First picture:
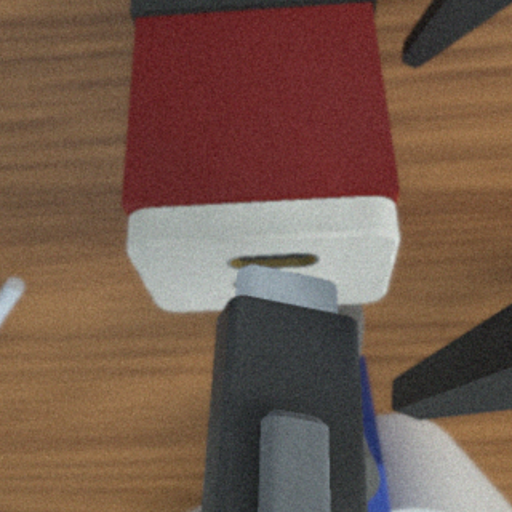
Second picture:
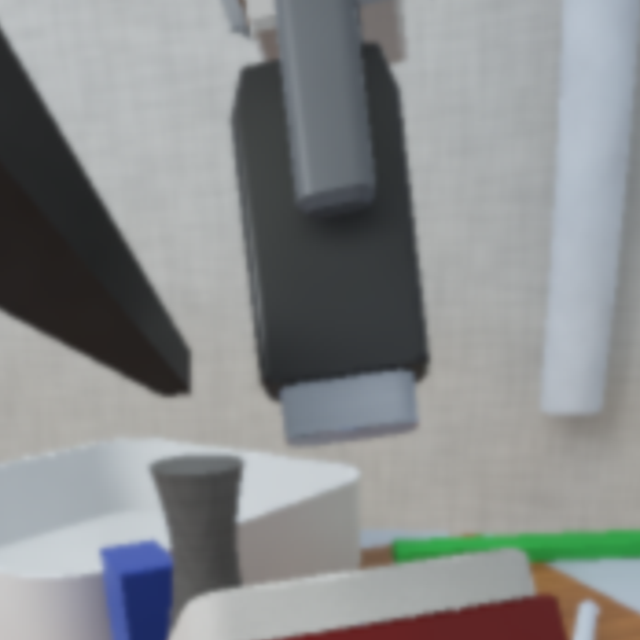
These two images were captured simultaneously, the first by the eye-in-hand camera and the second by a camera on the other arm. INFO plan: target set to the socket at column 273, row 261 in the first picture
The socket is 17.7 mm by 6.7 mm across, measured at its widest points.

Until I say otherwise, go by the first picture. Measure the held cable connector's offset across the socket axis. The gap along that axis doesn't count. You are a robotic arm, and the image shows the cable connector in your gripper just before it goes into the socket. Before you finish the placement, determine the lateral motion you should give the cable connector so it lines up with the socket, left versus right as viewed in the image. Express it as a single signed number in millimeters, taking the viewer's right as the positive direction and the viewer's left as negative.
-2.4 mm
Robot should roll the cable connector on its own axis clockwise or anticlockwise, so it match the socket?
anticlockwise
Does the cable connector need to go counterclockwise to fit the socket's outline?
Yes
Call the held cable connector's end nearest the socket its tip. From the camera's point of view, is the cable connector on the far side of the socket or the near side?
The near side
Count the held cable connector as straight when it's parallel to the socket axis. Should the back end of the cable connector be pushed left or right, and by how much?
Right, 3°
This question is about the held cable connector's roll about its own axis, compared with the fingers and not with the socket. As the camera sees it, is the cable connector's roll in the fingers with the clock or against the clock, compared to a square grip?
against the clock
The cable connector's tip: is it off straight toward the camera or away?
Away, by 9°.
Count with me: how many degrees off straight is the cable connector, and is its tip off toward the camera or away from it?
9 degrees, away from the camera.
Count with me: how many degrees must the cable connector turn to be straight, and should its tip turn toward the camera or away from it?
9 degrees, toward the camera.
